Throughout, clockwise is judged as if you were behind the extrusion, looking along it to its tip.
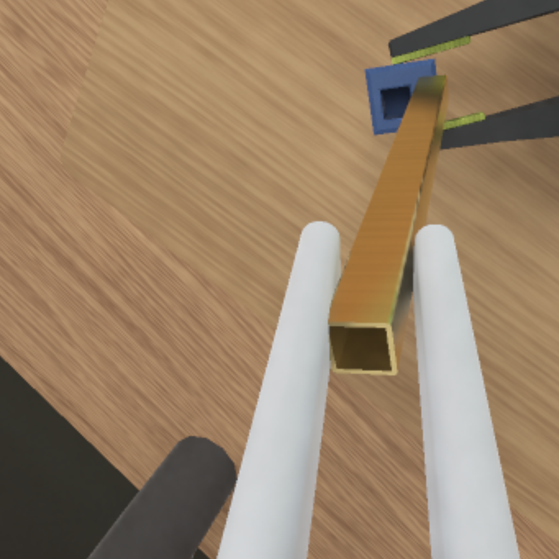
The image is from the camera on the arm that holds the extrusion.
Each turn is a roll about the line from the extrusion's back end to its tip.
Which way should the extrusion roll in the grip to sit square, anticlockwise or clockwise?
clockwise
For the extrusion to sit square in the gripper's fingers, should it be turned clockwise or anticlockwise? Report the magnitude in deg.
clockwise, 8°
